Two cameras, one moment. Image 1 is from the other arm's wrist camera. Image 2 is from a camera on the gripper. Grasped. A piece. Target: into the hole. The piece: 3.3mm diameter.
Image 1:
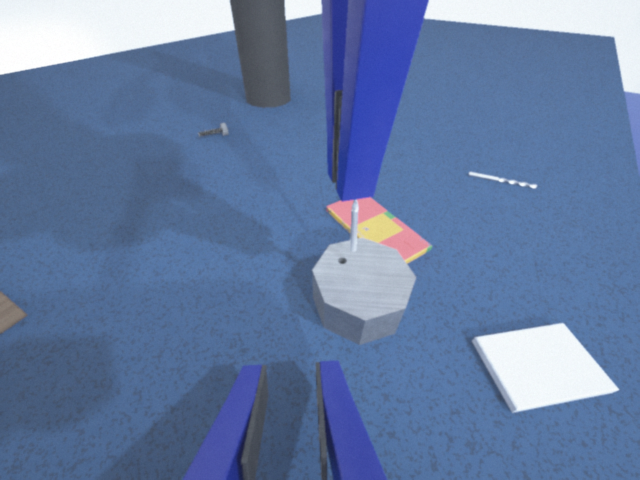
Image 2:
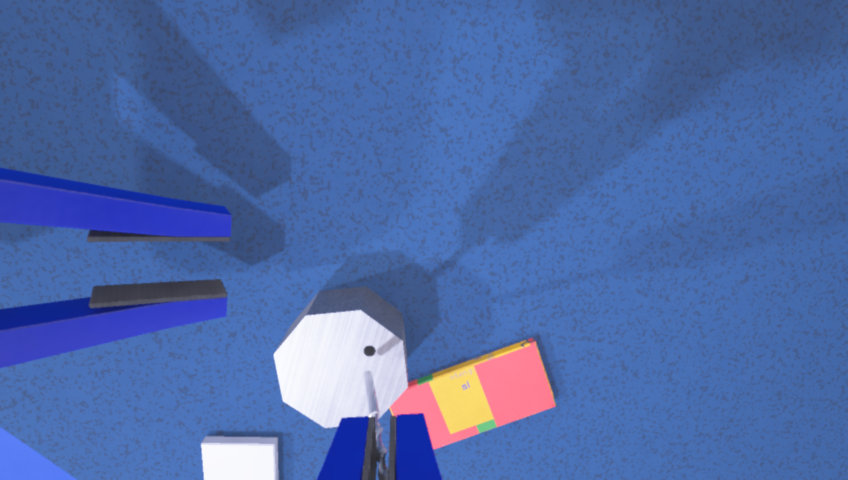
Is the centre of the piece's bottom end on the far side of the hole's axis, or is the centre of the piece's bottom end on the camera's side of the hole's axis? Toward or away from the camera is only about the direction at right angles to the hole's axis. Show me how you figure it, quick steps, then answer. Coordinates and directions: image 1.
Image 1: leading end at (353, 250), hole at (342, 260)
Image 2: leading end at (367, 374), hole at (369, 351)
Let g be the gap along the axis, d the offset away from image 1's camera, and s the offset to the right in image 1
s ≈ 4.9 mm
In image 1 it looks 5.7 mm out along the axis: 0.65 g + 0.76 d - 0.02 s = 5.7
In image 2 it looks 0.5 mm across the axis (right is positive): 0.98 d - 0.21 s = 0.5
Solving: g = 7.1 mm, d = 1.6 mm
=> Far side
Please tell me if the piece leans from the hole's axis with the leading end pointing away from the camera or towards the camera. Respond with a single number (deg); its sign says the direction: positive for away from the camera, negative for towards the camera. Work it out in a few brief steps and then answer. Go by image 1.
Leading end at (353, 250)
20 mm back along its center line: (354, 216)
If it were straight, that would be at (357, 220)
The difference has a component of 4.5 px away from the camera
At about 1.42 px/mm, that's 4.5 / 1.42 = 3.2 mm
Its back end leans asin(3.2 / 20) = 9° that way, so its leading end points towards the camera
=> -9
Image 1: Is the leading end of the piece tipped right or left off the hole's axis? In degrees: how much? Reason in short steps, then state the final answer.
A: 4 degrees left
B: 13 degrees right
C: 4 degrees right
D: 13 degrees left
Leading end at (353, 250)
20 mm back along its center line: (354, 216)
If it were straight, that would be at (357, 220)
The difference has a component of 3.0 px left
At about 2.2 px/mm, that's 3.0 / 2.2 = 1.4 mm
Its back end leans asin(1.4 / 20) = 4° that way, so its leading end points right
=> C
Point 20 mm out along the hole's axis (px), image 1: (345, 232)
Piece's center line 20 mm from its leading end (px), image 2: (373, 409)
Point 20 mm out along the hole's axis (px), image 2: (364, 382)
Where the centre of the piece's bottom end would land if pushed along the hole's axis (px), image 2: (369, 363)
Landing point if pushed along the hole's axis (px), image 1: (351, 259)
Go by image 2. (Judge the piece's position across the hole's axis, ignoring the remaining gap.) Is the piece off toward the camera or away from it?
away
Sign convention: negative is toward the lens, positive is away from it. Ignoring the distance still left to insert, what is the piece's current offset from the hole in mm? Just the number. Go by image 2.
5.1
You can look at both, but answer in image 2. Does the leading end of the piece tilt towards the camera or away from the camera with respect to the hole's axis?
Away
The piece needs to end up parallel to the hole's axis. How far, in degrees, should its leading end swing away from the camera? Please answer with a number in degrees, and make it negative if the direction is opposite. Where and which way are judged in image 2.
-2
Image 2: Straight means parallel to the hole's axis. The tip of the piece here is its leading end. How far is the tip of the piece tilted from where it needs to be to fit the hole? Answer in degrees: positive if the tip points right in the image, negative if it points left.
-10°
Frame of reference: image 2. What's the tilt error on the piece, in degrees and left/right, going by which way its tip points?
10° left
